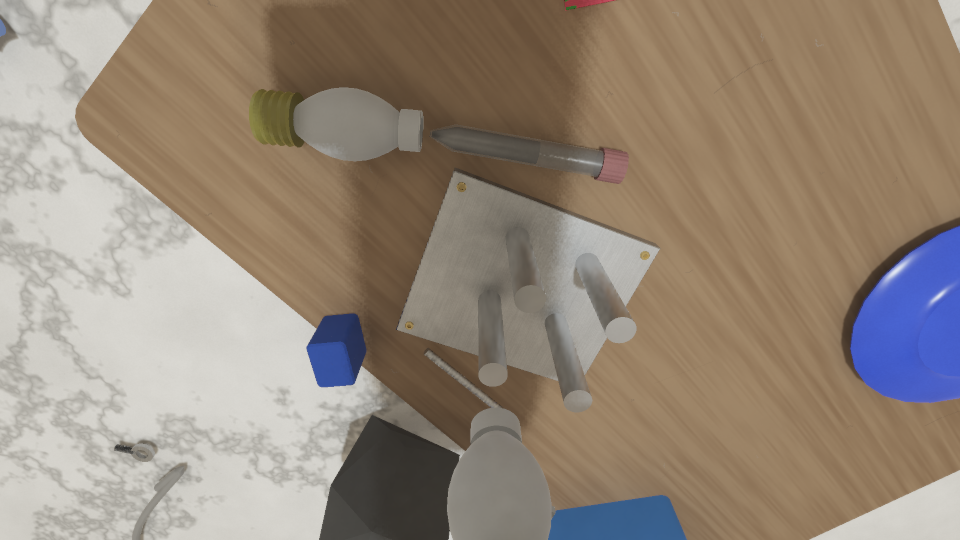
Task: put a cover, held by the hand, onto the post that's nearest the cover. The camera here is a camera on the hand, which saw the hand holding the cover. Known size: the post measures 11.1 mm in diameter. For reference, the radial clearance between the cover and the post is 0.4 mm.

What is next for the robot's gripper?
It's lined up and straight, so push it straight on.
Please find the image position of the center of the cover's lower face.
(495, 426)
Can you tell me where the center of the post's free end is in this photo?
(493, 374)
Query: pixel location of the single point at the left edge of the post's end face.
(478, 375)
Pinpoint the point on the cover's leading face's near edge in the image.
(494, 407)
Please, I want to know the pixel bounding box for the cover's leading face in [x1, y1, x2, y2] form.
[470, 406, 520, 444]
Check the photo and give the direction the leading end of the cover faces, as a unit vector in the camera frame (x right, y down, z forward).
[0.00, -0.42, 0.91]
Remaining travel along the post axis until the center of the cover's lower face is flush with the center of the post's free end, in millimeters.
26.5 mm
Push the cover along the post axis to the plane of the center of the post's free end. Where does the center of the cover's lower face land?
(493, 374)
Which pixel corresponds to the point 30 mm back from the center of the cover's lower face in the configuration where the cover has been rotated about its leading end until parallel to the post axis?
(499, 508)
